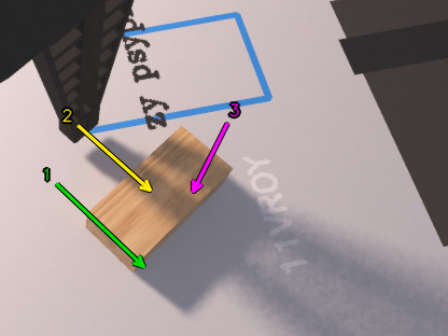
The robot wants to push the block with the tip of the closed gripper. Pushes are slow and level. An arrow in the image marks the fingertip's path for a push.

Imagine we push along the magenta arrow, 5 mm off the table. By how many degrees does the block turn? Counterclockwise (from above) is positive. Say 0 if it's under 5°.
-9
